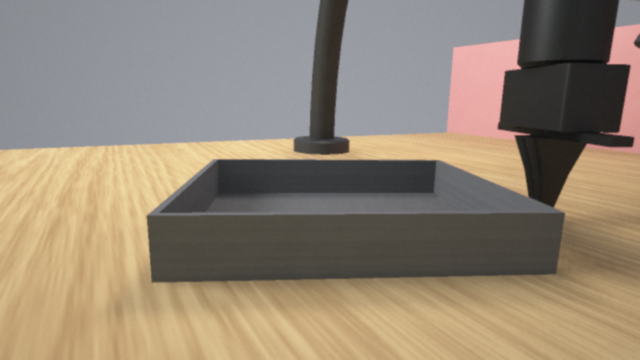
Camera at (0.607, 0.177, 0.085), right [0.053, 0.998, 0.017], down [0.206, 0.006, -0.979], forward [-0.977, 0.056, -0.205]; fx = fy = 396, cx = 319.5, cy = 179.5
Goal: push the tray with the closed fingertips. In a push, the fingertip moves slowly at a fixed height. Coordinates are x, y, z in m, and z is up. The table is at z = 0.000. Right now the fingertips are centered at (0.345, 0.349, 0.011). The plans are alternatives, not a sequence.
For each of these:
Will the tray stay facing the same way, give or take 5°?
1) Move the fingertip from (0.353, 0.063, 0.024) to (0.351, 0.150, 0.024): Yes.
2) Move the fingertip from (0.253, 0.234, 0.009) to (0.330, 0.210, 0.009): Yes.
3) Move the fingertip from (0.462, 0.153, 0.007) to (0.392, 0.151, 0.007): No.
